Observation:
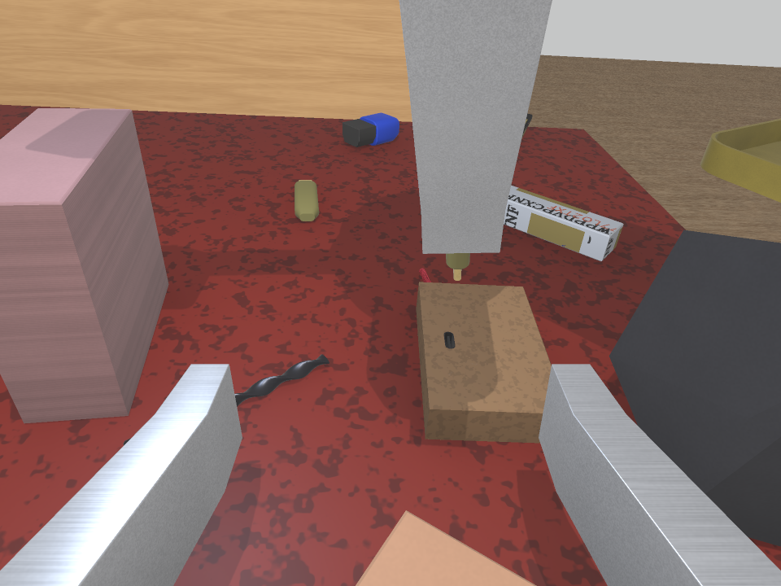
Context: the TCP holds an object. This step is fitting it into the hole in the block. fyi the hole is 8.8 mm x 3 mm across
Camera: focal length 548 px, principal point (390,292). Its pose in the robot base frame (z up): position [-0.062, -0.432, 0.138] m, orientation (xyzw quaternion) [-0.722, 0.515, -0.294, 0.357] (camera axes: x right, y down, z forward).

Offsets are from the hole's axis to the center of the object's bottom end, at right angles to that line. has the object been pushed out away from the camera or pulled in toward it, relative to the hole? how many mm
pushed out away from the camera, 3.7 mm
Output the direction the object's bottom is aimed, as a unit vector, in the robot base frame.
[0.20, -0.06, -0.98]
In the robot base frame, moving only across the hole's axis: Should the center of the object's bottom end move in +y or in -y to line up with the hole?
-y
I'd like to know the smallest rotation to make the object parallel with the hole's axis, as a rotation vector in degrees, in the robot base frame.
[4, 12, 0]
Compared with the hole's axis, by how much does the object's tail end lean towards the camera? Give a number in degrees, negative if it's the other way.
+11
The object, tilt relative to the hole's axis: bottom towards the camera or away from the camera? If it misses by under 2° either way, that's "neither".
Away
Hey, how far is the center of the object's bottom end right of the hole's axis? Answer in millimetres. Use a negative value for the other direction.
-0.9
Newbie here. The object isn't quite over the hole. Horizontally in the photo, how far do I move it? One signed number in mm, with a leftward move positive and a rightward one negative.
-0.9 mm
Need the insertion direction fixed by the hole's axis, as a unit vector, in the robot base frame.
[0.00, 0.00, -1.00]
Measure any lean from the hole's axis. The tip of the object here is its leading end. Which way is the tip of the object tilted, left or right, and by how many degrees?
Right, 5 degrees
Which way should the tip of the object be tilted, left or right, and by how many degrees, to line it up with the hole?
Left, 5 degrees
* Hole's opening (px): (449,340)
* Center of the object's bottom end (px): (457,272)
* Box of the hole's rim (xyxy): [444, 332, 454, 348]
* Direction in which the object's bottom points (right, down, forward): [0.06, 0.70, 0.71]
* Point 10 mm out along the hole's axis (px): (452,317)
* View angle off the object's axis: 47°
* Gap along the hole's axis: 26.2 mm
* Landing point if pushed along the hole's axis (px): (447,333)
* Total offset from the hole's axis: 3.8 mm
